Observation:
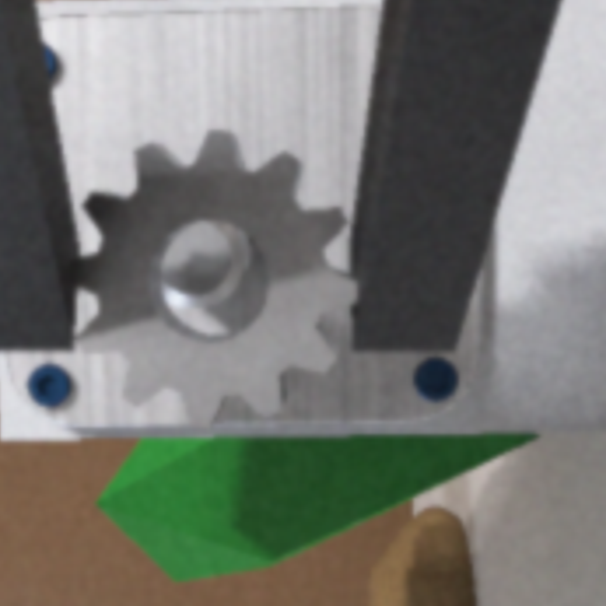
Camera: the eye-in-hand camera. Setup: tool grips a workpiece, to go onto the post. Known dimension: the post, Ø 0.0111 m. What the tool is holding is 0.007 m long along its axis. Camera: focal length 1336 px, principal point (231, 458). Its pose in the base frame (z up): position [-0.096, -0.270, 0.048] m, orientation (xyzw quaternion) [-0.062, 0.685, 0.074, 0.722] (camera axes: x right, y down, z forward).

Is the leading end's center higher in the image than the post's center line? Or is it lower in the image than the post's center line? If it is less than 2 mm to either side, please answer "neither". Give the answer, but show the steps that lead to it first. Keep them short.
Leading end at (217, 277), post at (193, 258)
Gap along the axis ≈ 12.3 mm
Pushed straight on, it lands at (224, 270)
Its miss has a component of 12.5 px toward the bottom of the picture
Scale that way ≈ 9.33 px/mm
Offset = 12.5 / 9.33 = 1.3 mm
Answer: neither

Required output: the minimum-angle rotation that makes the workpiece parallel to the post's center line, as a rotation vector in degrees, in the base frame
[0, -3, 0]

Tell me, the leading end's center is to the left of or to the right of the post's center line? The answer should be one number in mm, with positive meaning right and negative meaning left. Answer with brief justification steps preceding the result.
Leading end at (217, 277), post at (193, 258)
Gap along the axis ≈ 12.3 mm
Pushed straight on, it lands at (224, 270)
Its miss has a component of 31.2 px right
Scale that way ≈ 9.23 px/mm
Offset = 31.2 / 9.23 = 3.4 mm
Answer: +3.4

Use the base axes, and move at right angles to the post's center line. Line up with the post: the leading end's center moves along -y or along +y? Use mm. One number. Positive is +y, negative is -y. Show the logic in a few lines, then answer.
Move right ≈ -3.4 mm, along [0.00, 0.02, -1.00]
Move toward the bottom of the picture ≈ -1.3 mm, along [0.00, 1.00, 0.02]
y: -3.4 × 0.02 + -1.3 × 1.0 = -1.4 mm
Answer: -1.4

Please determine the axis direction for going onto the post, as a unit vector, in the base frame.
[1.00, 0.00, 0.00]

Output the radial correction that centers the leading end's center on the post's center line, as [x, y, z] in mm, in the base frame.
[0.0, -1.4, 3.3]

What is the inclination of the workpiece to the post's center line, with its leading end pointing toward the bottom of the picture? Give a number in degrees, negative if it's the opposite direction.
0

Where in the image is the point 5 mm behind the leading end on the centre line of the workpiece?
(211, 280)

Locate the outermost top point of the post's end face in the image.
(193, 219)

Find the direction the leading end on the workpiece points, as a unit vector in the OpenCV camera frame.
[0.11, -0.19, 0.98]

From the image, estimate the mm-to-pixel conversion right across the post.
9.2

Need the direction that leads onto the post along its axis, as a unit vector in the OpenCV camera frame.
[0.05, -0.19, 0.98]
